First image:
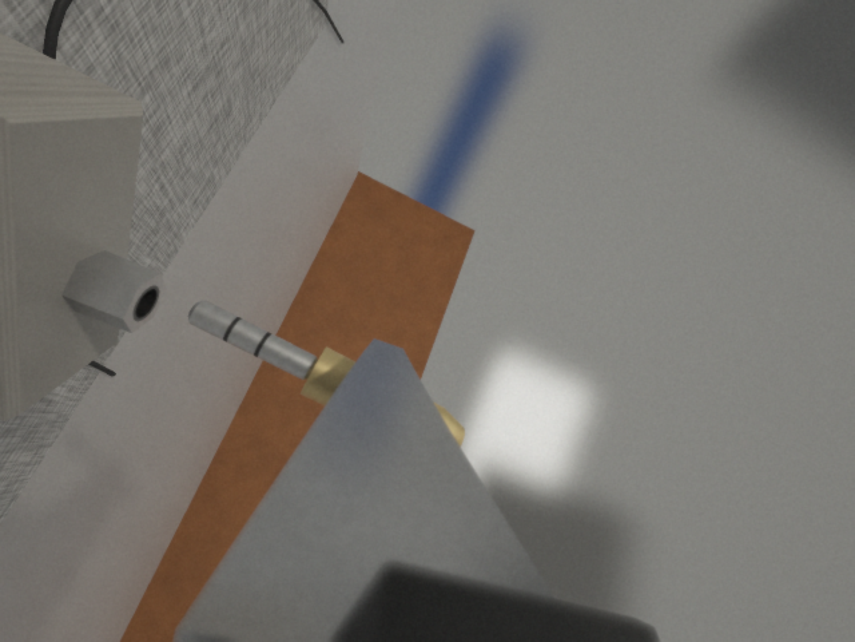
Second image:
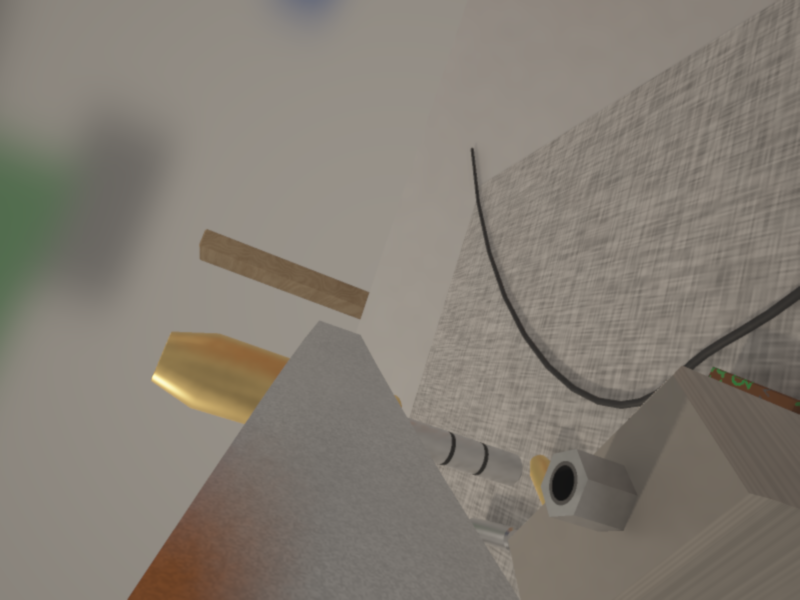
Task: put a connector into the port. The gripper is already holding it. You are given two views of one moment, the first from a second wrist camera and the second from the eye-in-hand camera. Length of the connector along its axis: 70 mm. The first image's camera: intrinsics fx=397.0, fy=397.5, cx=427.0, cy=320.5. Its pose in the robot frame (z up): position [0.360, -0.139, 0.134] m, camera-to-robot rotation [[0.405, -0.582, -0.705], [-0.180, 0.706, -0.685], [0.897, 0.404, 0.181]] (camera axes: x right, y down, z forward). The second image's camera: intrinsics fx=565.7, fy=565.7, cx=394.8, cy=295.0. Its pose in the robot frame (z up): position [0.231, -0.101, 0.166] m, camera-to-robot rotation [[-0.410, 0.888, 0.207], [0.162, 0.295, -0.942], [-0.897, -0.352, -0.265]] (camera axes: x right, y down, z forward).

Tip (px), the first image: (194,310)
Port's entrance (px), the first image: (146,303)
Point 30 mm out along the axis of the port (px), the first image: (275,355)
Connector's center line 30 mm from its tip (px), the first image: (313,370)
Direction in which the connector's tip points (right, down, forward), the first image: [-0.86, -0.48, -0.16]
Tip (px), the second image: (515,471)
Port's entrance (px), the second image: (562,482)
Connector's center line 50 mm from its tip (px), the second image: (282,395)
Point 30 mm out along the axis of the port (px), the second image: (431,440)
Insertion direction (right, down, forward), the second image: [0.90, 0.35, 0.27]
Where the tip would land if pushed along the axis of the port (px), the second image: (554,483)
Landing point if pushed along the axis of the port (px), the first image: (151,292)
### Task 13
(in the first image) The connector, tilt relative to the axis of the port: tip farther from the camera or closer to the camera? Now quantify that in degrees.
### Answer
0°
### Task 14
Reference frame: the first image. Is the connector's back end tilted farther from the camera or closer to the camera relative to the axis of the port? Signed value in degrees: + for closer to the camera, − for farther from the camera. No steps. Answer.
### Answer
0
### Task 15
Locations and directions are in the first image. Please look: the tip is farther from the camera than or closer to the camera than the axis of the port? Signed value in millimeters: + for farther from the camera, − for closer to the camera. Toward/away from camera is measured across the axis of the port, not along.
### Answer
0
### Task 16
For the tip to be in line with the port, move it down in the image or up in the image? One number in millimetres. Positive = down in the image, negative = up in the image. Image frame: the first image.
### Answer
3
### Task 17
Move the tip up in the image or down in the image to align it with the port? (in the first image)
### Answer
Down
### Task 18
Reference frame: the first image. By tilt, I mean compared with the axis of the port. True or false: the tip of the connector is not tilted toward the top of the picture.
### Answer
False
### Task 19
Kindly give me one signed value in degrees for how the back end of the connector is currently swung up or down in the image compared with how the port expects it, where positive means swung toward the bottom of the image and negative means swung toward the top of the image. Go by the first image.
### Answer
+5°
